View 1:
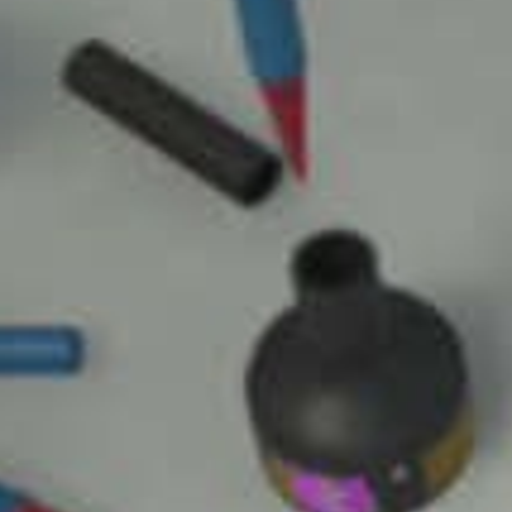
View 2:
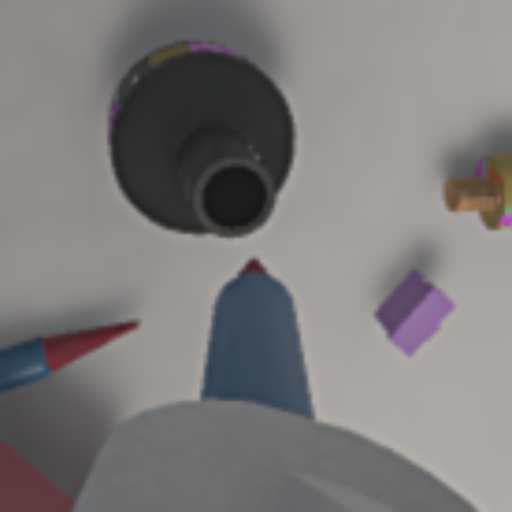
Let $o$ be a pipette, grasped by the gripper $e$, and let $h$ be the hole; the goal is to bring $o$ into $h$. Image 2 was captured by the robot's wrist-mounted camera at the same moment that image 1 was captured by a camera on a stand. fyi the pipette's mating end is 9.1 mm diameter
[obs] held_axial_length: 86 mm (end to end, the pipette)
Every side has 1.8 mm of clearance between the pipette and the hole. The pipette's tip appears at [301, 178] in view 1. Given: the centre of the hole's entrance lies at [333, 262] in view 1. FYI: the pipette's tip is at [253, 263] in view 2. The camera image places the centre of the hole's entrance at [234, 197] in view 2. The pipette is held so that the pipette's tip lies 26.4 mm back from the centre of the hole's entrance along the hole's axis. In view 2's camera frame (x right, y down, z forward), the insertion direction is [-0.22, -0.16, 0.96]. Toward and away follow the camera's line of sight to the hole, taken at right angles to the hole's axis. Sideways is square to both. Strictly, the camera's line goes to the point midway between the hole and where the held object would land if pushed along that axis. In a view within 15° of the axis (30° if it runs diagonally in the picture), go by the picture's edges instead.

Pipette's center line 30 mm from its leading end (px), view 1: [273, 42]
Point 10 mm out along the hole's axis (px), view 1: [327, 230]
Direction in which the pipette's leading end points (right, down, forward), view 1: [0.07, 0.81, 0.58]
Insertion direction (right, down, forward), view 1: [0.01, 0.64, 0.76]
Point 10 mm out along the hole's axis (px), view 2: [244, 215]
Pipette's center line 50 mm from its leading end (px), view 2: [255, 395]
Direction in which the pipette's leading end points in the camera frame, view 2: [-0.02, -0.01, 1.00]
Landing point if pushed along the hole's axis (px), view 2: [225, 208]
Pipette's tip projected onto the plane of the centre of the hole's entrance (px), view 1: [319, 264]
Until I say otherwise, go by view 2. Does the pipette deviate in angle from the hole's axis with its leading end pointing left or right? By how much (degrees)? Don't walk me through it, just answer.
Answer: Right, 6.0°
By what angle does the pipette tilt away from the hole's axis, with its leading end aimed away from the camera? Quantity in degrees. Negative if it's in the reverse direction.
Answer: 13.5
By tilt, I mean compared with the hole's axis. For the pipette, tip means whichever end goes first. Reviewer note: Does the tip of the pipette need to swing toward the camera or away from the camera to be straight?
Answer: The tip needs to swing 13.5° toward the camera.
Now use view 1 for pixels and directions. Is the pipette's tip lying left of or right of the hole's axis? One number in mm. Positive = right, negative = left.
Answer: -3
